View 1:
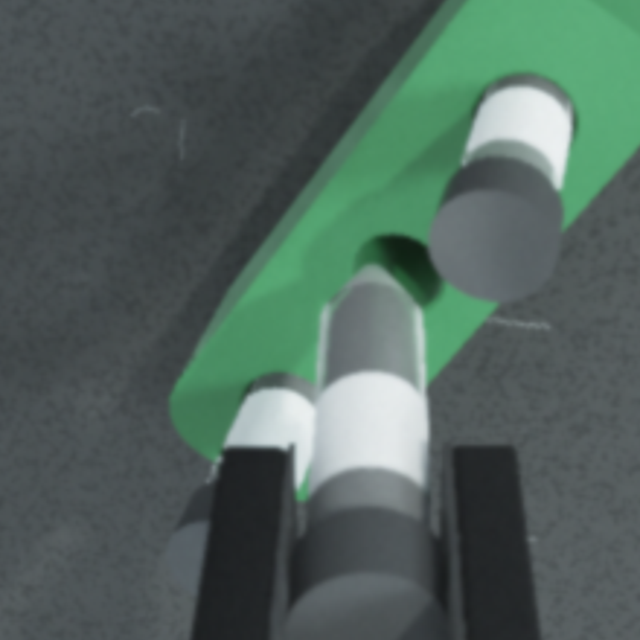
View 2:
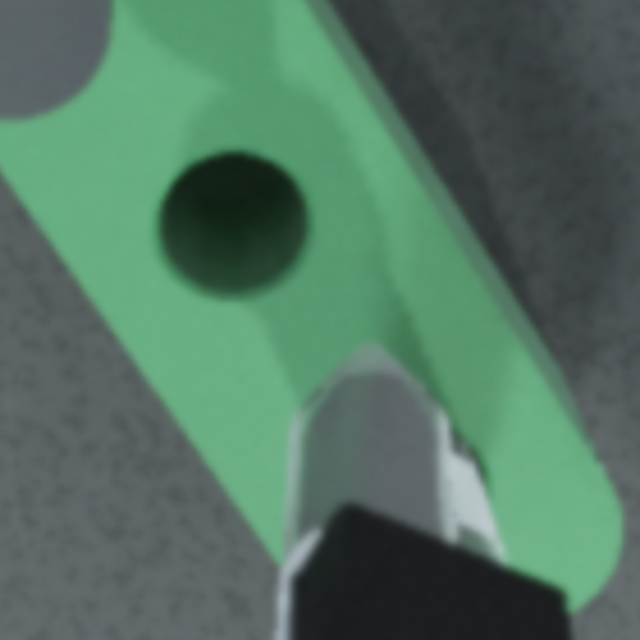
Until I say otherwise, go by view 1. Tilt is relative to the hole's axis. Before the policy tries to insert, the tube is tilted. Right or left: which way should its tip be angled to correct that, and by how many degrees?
Right, 11.3 degrees
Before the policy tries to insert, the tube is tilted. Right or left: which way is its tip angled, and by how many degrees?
Left, 11.3 degrees
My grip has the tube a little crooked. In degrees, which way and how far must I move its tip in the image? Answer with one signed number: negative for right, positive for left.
-11.3°
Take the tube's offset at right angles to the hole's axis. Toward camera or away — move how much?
12.5 mm away from the camera.
